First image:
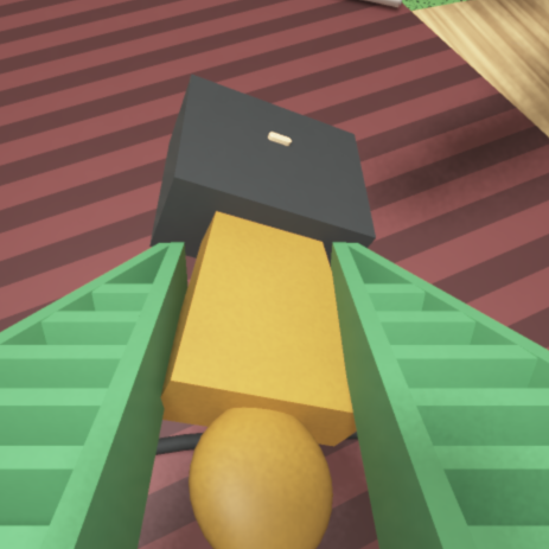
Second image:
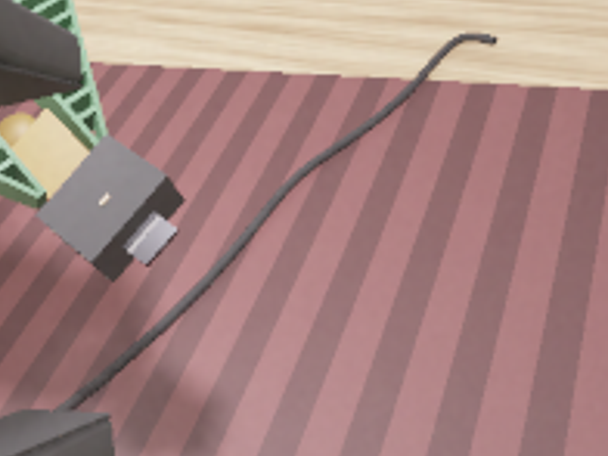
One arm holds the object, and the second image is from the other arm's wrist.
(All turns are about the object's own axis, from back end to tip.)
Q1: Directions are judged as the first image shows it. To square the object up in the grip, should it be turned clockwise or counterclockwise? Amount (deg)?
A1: Counterclockwise, 22°
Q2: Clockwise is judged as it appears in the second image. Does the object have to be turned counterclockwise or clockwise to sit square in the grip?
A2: Clockwise
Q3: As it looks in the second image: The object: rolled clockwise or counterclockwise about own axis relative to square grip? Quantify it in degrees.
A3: Counterclockwise, 22°
